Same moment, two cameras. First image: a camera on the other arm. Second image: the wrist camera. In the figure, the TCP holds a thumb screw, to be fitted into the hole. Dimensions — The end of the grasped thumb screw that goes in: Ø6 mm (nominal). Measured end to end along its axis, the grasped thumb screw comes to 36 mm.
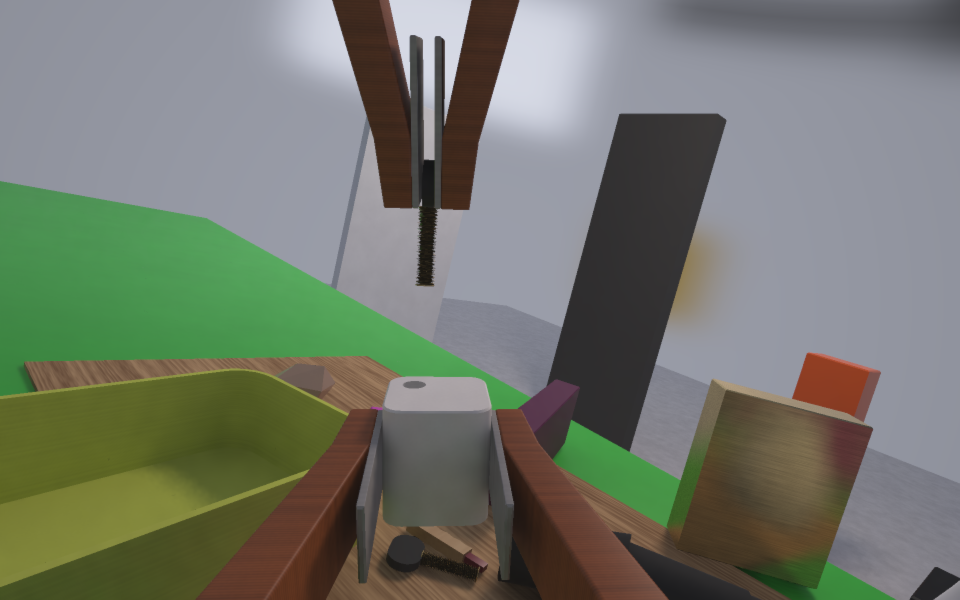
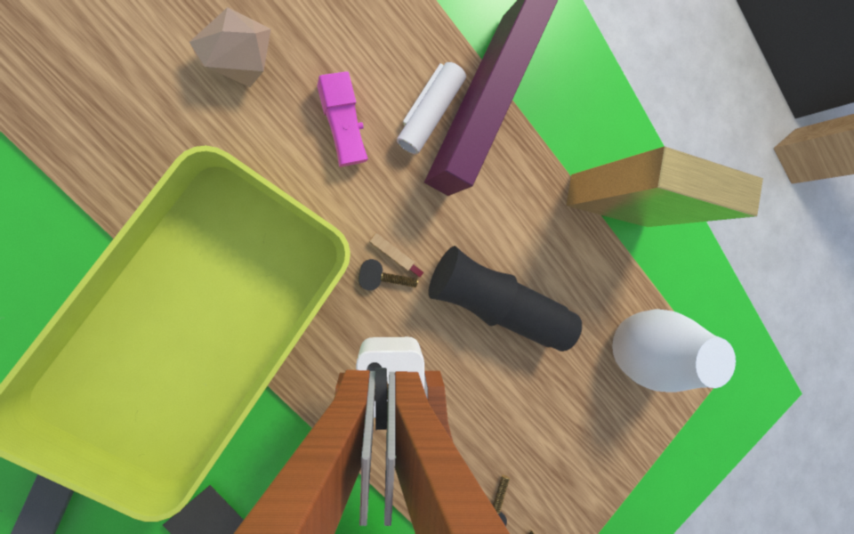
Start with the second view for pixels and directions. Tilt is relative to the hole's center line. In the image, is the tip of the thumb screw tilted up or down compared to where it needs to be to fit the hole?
down
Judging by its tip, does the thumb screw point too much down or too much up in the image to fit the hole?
down
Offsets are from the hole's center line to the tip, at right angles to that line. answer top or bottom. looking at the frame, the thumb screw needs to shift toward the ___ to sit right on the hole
bottom
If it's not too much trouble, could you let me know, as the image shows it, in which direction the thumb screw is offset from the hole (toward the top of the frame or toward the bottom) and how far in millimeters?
Toward the top of the frame, 2.7 mm
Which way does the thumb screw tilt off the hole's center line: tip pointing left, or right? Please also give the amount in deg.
left, 2 degrees
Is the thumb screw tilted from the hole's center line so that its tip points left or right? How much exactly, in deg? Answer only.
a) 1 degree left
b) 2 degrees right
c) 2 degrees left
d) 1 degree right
c
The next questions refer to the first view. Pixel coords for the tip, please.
(424, 285)
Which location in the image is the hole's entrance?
(414, 384)
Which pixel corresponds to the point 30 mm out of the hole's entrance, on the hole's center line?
(415, 285)
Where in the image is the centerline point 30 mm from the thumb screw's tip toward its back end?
(429, 183)
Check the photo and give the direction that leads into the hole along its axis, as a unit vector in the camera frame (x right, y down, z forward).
[-0.03, 0.98, 0.17]
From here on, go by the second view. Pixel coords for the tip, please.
(379, 382)
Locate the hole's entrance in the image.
(374, 369)
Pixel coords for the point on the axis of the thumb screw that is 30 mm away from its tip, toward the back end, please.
(381, 398)
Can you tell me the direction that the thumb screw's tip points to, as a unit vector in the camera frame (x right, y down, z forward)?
[-0.11, 0.07, 0.99]
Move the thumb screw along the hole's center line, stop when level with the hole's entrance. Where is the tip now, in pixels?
(380, 363)
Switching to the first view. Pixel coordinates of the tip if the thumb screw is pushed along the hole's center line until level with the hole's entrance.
(423, 381)
